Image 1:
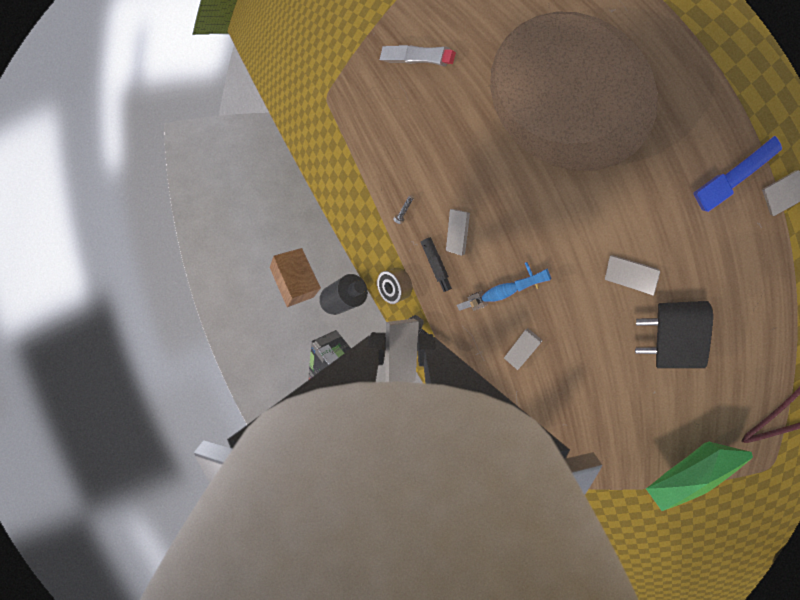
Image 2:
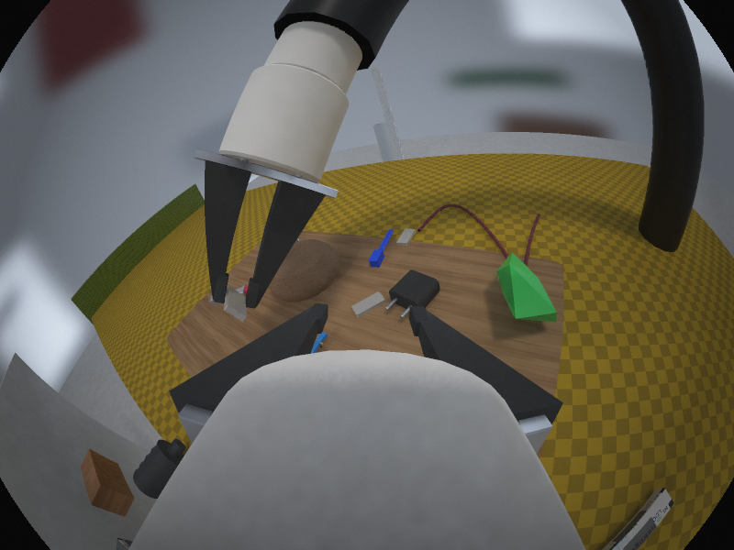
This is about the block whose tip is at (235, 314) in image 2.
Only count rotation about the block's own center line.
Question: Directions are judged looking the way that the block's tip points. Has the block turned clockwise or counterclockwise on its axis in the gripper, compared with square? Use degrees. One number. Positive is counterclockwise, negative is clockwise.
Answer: 26.0
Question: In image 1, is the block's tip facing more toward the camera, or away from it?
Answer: away
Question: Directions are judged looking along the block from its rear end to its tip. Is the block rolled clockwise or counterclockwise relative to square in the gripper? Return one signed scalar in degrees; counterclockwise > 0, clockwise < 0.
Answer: 26.0
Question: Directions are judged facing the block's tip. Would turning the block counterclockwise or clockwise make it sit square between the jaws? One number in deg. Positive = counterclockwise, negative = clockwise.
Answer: 26.0
